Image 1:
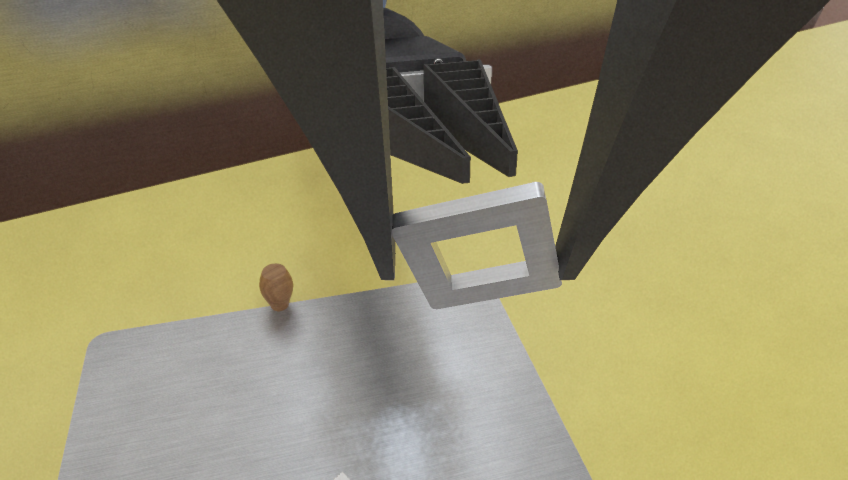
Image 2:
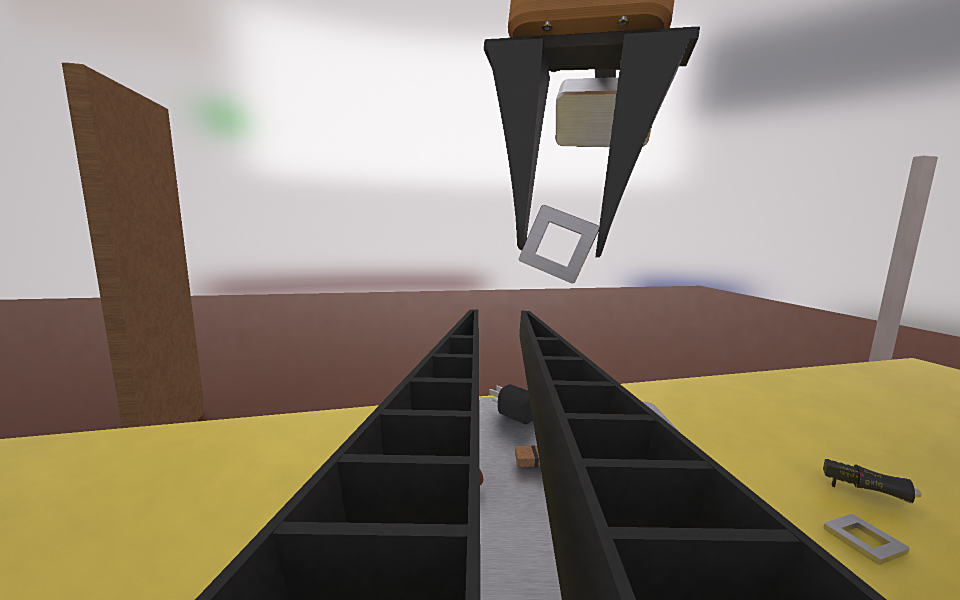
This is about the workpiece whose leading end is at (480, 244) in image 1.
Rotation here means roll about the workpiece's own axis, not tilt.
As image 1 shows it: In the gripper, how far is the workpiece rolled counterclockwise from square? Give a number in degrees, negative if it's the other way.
17

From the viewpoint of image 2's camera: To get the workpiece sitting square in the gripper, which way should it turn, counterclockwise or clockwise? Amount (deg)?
counterclockwise, 17°

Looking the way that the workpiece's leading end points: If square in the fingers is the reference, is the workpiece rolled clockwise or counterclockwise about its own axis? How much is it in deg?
counterclockwise, 17°

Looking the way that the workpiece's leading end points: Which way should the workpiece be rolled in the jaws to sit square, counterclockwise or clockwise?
clockwise

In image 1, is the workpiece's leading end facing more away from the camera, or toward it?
away
